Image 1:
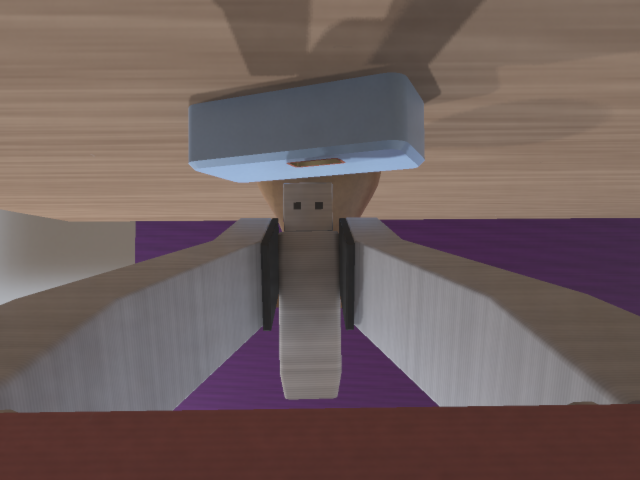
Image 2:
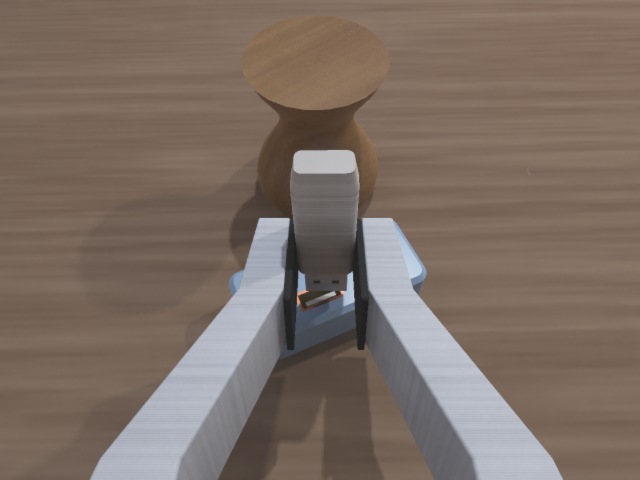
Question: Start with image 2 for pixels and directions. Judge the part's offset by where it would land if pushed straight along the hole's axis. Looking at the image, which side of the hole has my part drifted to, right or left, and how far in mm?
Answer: Right, 2 mm
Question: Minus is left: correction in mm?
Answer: -2 mm
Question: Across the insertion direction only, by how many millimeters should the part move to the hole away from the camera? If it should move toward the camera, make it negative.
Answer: -1 mm
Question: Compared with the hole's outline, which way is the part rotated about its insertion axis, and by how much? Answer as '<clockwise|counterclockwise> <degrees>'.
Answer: clockwise 24
